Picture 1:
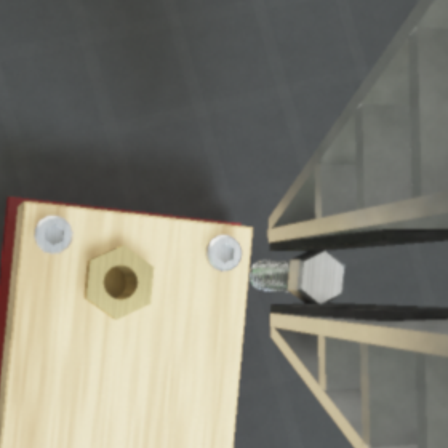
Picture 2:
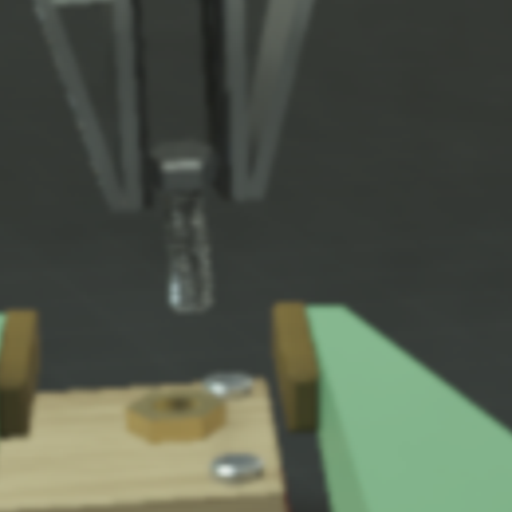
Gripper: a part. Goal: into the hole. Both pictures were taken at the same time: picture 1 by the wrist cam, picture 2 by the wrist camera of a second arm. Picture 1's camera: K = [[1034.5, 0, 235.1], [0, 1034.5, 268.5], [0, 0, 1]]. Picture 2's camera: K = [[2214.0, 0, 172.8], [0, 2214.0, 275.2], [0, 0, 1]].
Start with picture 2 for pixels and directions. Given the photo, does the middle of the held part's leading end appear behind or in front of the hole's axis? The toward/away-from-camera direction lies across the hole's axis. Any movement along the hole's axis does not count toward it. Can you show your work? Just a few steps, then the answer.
Tip at (192, 303), hole at (175, 404)
Gap along the axis ≈ 19.6 mm
Pushed straight in, it lands at (201, 455)
Its miss has a component of 52.4 px toward the viewer
Scale that way ≈ 2.63 px/mm
Offset = 52.4 / 2.63 = 19.9 mm
=> In front
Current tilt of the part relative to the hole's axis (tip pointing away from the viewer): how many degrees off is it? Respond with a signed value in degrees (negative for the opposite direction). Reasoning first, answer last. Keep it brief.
If it were straight, the part would be seen about 74° from end-on
It's seen about 65° from end-on
Its tail end leans 74 - 65 = 9° toward the viewer, so its tip points away from the viewer
=> 9
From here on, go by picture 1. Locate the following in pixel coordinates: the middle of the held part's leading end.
(262, 275)
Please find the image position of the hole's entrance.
(120, 282)
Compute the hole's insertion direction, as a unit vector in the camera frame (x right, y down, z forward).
[-0.29, 0.02, 0.96]
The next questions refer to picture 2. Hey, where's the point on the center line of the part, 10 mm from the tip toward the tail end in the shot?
(186, 228)
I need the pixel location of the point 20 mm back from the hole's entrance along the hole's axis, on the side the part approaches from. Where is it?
(165, 259)
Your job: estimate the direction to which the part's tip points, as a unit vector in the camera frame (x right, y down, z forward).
[0.07, 0.91, 0.42]
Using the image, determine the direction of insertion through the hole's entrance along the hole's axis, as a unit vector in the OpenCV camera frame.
[0.06, 0.96, 0.27]
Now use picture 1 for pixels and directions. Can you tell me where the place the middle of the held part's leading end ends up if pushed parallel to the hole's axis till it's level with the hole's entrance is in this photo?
(229, 276)
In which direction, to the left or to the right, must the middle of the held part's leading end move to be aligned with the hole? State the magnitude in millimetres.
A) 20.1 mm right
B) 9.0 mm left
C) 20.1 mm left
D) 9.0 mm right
C
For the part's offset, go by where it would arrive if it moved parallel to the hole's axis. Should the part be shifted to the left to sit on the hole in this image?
Yes
